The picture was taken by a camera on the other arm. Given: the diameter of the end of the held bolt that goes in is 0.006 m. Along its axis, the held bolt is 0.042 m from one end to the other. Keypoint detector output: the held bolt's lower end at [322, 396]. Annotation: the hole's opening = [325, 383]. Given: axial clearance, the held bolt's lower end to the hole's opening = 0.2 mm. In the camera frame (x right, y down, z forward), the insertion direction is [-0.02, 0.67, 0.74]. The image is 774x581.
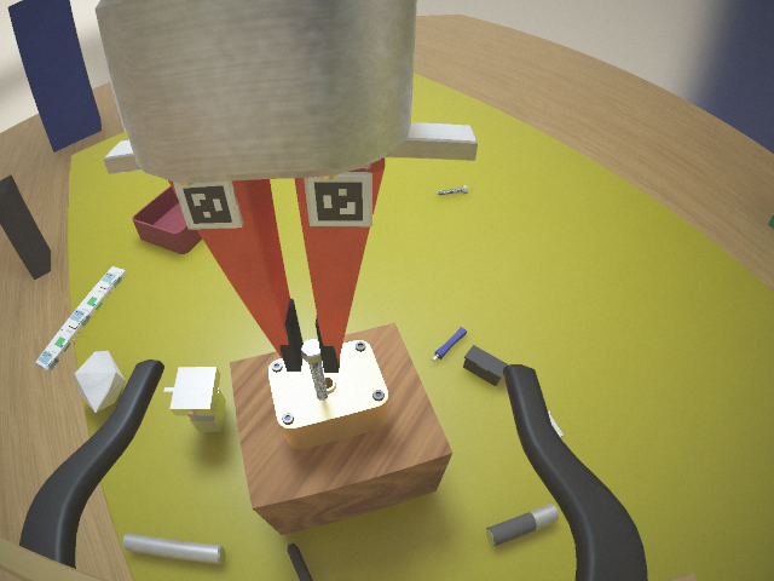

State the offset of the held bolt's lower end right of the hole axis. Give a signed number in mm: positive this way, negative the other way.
-3.1
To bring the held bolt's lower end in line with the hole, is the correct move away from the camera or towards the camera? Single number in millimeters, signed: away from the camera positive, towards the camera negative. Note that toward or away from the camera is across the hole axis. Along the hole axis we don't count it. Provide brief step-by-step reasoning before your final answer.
Tip at [322, 396], hole at [325, 383]
Gap along the axis ≈ 0.2 mm
Pushed straight in, it lands at [322, 396]
Its miss has a component of 12.2 px towards the camera
Scale that way ≈ 1.67 px/mm
Offset = 12.2 / 1.67 = 7.3 mm
=> 7.3
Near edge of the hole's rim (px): [327, 389]
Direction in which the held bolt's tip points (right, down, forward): [-0.02, 0.67, 0.74]
